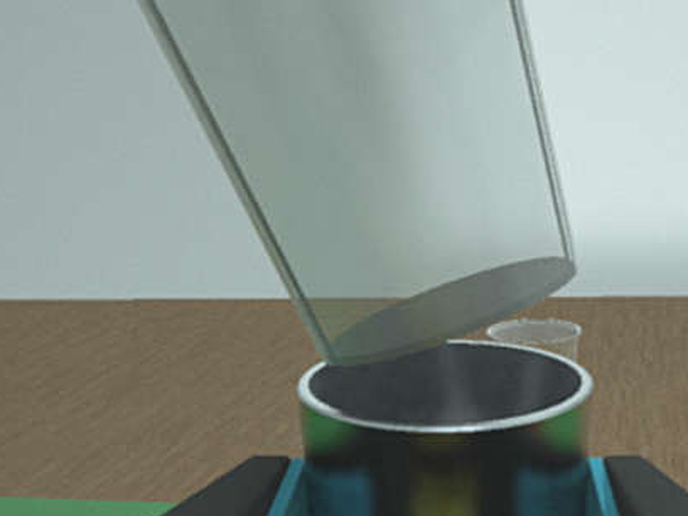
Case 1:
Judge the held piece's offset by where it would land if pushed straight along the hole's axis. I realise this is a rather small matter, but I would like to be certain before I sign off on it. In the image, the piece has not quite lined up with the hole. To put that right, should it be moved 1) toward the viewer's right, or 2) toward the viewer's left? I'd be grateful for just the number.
2
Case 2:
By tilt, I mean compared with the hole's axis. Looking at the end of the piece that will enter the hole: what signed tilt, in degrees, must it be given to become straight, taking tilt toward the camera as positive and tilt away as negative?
-2°
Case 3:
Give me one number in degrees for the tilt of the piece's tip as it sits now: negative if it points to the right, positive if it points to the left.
-19°
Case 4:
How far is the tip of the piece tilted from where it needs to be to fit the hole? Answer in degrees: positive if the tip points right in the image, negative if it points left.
+19°
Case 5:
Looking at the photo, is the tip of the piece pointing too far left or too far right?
It's pointing too far right.
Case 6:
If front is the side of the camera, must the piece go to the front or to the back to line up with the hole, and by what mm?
To the back, 2.9 mm.
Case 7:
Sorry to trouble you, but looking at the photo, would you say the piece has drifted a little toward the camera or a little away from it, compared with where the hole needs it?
toward
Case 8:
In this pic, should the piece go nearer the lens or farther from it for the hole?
Farther
